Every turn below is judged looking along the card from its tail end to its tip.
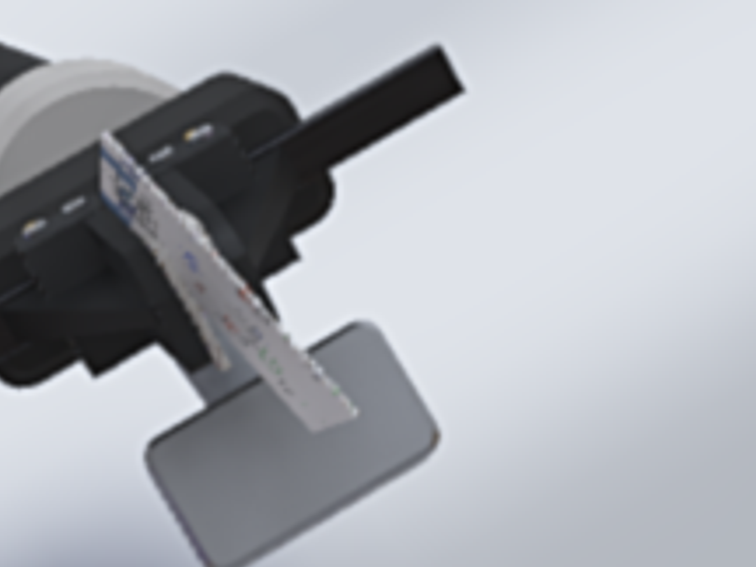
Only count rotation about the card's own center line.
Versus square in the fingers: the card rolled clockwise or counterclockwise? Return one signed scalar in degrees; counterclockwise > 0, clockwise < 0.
-11.6
